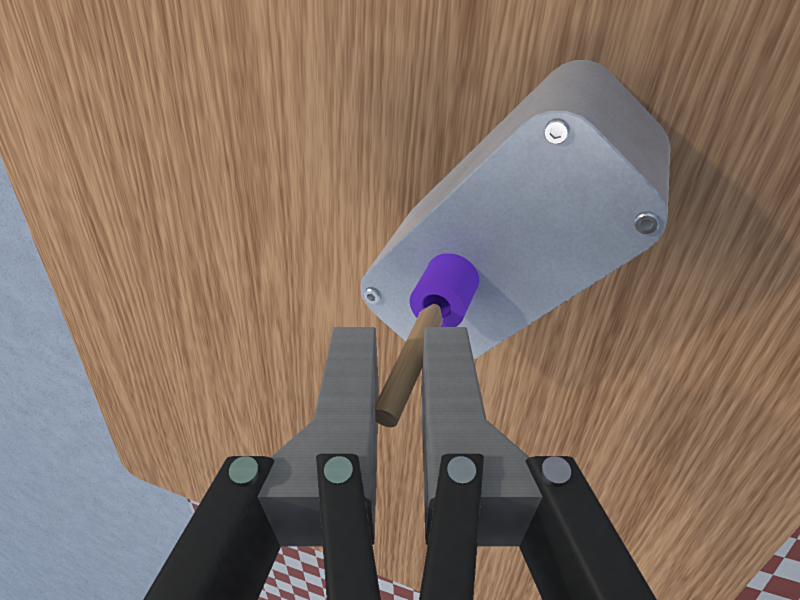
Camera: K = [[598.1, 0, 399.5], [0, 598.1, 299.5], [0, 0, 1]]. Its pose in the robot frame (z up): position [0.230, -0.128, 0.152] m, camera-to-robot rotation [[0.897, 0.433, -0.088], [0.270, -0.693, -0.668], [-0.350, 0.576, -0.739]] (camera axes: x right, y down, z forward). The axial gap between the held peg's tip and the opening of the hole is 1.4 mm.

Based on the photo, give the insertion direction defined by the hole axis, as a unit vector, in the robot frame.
[0.00, 0.00, -1.00]
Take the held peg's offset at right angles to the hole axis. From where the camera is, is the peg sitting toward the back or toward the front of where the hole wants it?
front
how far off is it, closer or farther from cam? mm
closer, 0.9 mm
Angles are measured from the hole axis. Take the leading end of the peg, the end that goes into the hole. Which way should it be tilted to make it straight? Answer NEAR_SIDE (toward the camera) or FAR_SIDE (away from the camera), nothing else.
FAR_SIDE
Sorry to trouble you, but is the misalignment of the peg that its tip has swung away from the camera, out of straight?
No
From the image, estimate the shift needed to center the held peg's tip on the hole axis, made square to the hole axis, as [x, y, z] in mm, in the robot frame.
[0.1, -0.9, 0.0]
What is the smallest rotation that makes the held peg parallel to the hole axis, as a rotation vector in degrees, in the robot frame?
[-7, -2, 0]
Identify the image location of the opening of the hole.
[436, 307]
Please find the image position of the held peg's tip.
[435, 307]
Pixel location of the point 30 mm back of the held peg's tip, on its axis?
[387, 412]
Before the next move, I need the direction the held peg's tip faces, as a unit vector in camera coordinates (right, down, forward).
[0.35, -0.67, 0.65]
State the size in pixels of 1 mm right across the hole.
4.4
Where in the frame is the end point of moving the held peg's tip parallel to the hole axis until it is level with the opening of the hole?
[437, 304]
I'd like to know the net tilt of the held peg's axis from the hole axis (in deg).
7 deg
